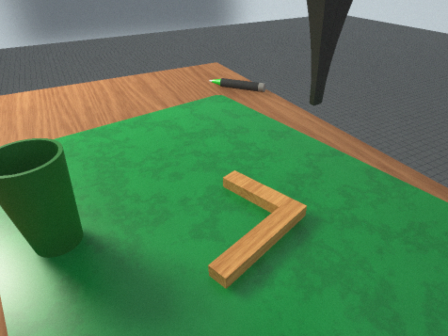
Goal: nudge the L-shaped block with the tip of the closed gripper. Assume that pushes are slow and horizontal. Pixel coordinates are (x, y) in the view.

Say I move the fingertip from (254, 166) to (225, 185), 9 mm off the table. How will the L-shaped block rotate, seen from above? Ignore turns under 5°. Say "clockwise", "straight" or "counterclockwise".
counterclockwise
